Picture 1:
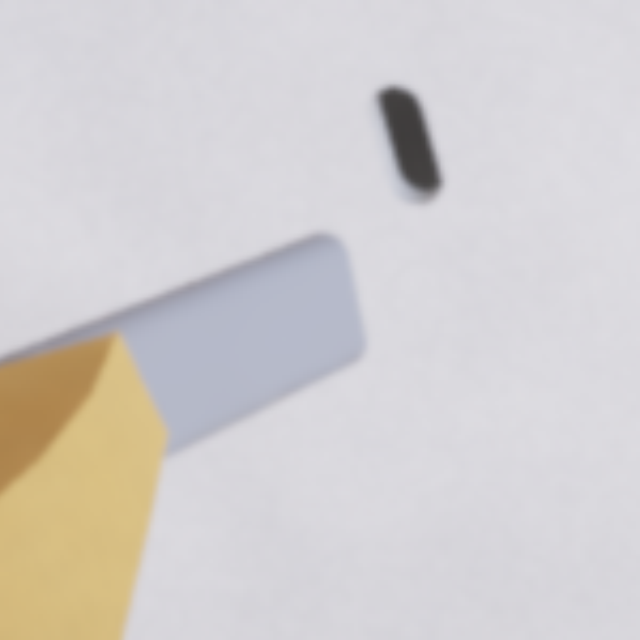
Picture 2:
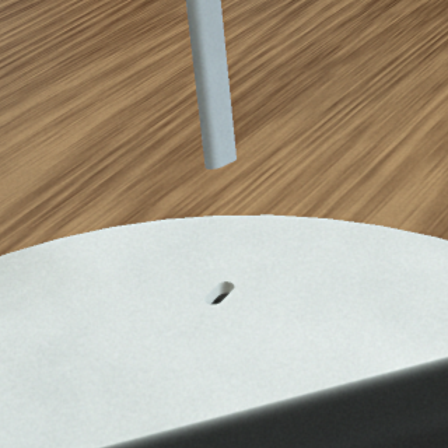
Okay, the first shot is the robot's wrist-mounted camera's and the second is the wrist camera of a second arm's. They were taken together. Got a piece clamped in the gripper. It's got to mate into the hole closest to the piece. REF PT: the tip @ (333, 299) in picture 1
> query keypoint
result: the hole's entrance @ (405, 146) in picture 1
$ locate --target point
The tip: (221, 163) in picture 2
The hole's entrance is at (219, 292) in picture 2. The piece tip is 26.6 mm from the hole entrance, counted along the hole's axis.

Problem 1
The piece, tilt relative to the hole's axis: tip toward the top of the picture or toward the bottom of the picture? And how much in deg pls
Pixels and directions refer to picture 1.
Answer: Down, 9°

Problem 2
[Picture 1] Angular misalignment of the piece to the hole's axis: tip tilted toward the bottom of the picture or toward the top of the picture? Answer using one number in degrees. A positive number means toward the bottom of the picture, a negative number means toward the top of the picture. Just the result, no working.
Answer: 9

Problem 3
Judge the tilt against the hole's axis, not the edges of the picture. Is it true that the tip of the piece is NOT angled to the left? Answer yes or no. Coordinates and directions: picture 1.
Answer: yes

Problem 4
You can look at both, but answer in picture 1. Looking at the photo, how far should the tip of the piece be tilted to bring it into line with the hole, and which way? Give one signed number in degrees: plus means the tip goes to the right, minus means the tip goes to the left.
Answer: -13°
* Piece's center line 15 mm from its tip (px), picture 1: (190, 363)
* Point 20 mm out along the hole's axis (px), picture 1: (333, 259)
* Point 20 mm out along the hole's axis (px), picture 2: (214, 197)
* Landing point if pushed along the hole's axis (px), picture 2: (226, 295)
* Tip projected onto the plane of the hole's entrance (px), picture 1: (429, 142)
